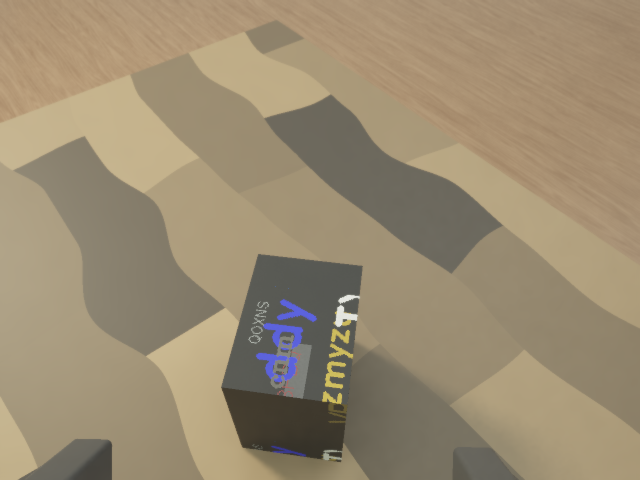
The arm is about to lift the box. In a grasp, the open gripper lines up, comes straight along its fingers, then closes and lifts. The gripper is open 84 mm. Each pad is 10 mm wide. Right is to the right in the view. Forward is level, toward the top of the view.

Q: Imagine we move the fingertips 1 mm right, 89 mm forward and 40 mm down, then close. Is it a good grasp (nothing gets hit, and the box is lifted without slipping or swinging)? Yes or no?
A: No

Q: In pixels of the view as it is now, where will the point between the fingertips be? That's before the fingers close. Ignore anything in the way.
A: (298, 272)

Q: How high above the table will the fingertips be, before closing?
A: 74 mm
